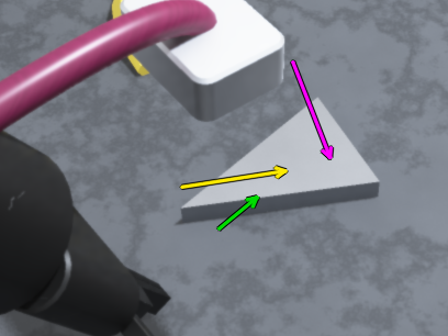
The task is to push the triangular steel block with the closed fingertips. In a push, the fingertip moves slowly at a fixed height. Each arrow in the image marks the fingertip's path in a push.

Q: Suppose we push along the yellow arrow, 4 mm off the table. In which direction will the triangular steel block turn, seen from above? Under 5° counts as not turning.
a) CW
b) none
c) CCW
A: c
